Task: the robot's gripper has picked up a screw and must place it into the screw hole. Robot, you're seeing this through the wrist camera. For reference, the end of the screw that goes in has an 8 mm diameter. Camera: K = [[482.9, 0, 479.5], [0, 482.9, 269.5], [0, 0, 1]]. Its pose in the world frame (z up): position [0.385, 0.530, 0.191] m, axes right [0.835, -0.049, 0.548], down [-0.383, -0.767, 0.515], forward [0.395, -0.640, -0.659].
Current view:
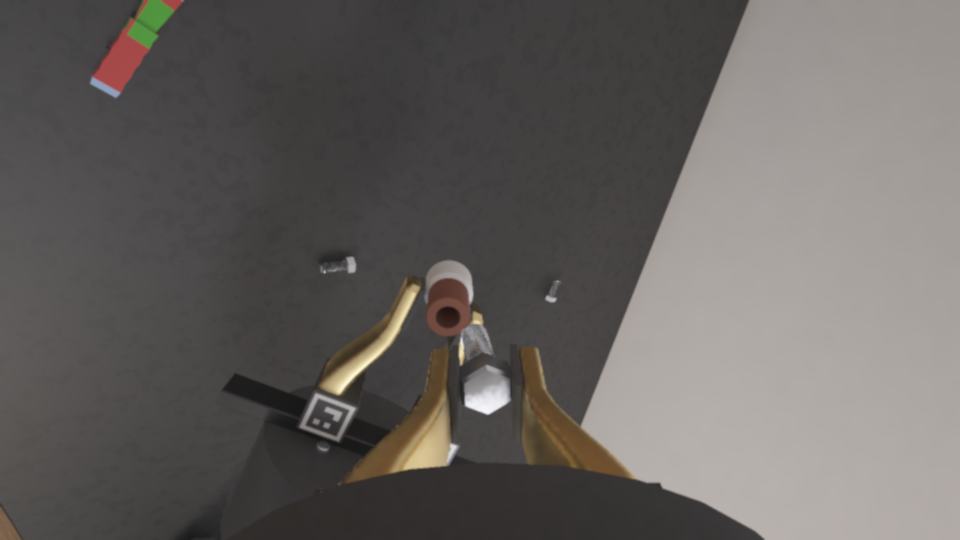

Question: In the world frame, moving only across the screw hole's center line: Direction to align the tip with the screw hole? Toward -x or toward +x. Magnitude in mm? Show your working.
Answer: Move to the right ≈ -7.8 mm, along [0.86, -0.06, 0.51]
Move further from the camera ≈ 5.2 mm, along [-0.19, -0.96, 0.22]
x: -7.8 × 0.86 + 5.2 × -0.19 = -7.7 mm
So: 7.7 mm -x
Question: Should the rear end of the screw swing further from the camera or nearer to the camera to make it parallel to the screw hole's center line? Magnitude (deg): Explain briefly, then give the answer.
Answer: If it were straight, the screw would be seen about 30° from end-on
It's seen about 30° from end-on
Its rear end leans 30 - 30 = 0°
So: 0 degrees
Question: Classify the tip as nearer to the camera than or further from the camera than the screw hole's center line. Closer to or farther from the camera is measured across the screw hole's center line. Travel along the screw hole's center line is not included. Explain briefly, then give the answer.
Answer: Tip at (473, 334), screw hole at (448, 317)
Gap along the axis ≈ 20.6 mm
Pushed straight in, it lands at (471, 302)
Its miss has a component of 13.9 px nearer to the camera
Scale that way ≈ 2.68 px/mm
Offset = 13.9 / 2.68 = 5.2 mm
So: nearer
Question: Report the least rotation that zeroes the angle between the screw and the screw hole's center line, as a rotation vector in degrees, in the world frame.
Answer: [0, -4, 1]
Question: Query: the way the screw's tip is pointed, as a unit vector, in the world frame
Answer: [0.40, -0.30, -0.87]
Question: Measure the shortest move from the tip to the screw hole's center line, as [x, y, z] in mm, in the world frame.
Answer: [-7.8, -4.5, -2.8]
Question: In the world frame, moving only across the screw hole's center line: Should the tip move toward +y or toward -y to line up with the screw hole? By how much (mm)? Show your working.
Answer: Move to the right ≈ -7.8 mm, along [0.86, -0.06, 0.51]
Move further from the camera ≈ 5.2 mm, along [-0.19, -0.96, 0.22]
y: -7.8 × -0.06 + 5.2 × -0.96 = -4.5 mm
So: 4.5 mm -y
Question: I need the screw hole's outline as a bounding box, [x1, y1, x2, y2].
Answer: [435, 306, 460, 328]
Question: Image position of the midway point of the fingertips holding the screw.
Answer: (485, 371)
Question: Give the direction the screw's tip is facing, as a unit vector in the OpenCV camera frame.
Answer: [-0.13, -0.37, 0.92]
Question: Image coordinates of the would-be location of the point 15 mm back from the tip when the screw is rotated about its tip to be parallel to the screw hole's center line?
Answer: (476, 363)
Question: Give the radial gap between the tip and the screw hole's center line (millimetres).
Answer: 9.4
